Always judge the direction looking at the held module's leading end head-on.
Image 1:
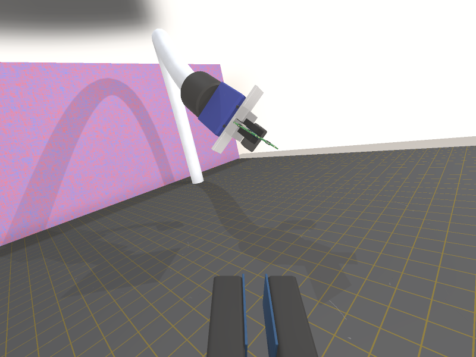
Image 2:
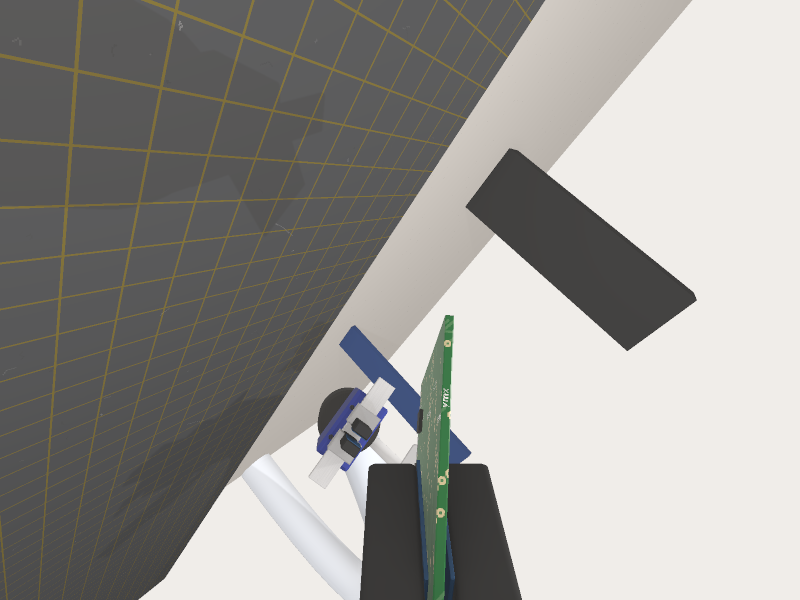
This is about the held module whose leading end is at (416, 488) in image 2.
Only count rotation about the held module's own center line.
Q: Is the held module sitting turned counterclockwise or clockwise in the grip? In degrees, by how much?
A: counterclockwise, 5°
